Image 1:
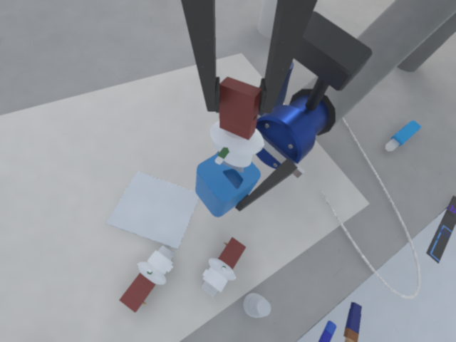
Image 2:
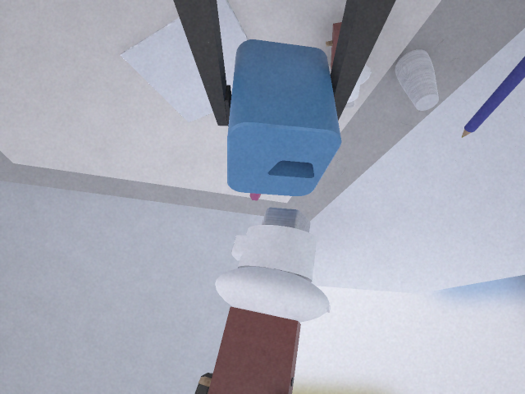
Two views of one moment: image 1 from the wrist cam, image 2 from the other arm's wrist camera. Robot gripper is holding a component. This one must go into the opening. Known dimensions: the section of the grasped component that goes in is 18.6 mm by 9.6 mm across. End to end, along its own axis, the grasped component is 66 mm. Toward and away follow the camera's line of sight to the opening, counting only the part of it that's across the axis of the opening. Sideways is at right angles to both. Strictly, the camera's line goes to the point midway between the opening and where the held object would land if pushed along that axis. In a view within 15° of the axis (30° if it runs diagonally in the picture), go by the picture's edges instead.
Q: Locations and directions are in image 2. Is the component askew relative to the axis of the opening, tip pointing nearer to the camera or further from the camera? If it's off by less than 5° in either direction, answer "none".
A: none
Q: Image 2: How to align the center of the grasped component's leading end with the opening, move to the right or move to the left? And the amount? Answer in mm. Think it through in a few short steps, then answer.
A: Tip at (285, 214), opening at (293, 169)
Gap along the axis ≈ 19.5 mm
Pushed straight in, it lands at (283, 170)
Its miss has a component of 9.6 px to the left
Scale that way ≈ 2.46 px/mm
Offset = 9.6 / 2.46 = 3.9 mm
Answer: Right, 3.9 mm
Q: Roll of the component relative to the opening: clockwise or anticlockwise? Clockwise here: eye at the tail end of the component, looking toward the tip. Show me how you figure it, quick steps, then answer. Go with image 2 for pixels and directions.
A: Across its tip, its midline runs from (263, 212) to (308, 216)
Matched to the opening, that would run from (262, 208) to (307, 219)
So it's rolled about 20° anticlockwise
Answer: Anticlockwise
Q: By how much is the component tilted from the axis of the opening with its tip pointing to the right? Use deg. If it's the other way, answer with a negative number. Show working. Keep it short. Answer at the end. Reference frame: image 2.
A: Tip at (285, 214)
50 mm back along its center line: (254, 372)
If it were straight, that would be at (290, 376)
The difference has a component of 34.7 px to the left
At about 3.57 px/mm, that's 34.7 / 3.57 = 9.7 mm
Its tail end leans asin(9.7 / 50) = 11° that way, so its tip points to the right
Answer: 11
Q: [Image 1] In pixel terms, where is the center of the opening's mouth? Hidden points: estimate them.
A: (234, 177)
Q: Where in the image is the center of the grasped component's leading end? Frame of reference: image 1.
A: (234, 163)
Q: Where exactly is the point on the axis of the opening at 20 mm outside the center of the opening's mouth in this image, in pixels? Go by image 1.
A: (239, 166)
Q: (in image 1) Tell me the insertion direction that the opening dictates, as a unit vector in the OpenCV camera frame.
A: [-0.16, 0.45, 0.88]
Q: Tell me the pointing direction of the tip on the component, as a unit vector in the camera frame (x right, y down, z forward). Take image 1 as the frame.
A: [-0.02, 0.58, 0.81]
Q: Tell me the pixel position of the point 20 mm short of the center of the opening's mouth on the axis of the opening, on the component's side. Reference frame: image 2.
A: (295, 214)
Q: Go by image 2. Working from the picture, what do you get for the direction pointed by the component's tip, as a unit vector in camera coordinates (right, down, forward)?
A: [0.21, -0.85, 0.48]
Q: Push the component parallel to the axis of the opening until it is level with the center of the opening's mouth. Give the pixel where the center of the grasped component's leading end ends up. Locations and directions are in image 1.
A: (230, 174)
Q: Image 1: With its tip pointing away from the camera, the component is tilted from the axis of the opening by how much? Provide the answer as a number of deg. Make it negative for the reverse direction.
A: -6
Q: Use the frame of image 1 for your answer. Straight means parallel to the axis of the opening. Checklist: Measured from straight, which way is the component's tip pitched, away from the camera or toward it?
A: The tip is pitched 6° toward the camera.
